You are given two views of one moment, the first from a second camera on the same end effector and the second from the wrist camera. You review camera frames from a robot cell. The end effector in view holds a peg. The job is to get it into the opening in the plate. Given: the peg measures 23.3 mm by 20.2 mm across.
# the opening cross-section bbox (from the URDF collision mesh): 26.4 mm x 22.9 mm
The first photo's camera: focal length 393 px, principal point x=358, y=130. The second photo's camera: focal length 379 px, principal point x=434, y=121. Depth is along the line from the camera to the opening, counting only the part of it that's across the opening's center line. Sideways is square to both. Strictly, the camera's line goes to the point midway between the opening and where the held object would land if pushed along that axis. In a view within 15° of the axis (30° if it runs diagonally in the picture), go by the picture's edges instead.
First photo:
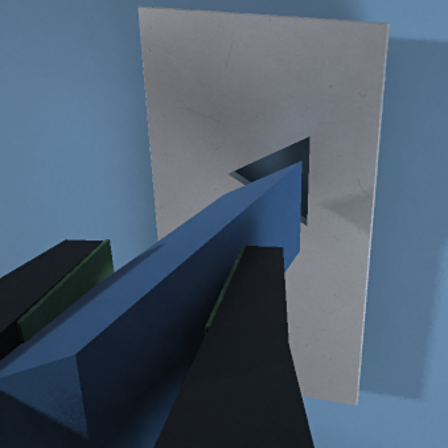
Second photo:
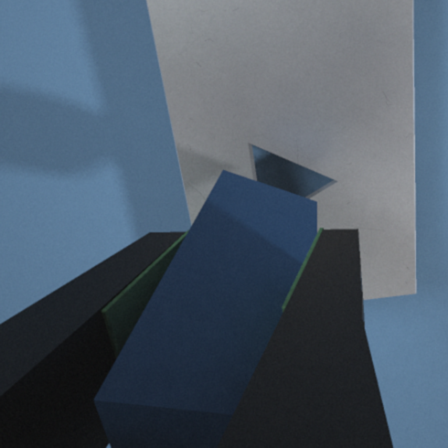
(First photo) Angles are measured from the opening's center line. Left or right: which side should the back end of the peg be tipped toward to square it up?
Right
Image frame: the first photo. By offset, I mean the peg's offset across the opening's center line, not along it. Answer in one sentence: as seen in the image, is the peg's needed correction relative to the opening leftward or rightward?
Its needed correction is leftward.
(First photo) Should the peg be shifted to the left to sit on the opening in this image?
Yes
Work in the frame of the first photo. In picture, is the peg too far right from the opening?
Yes
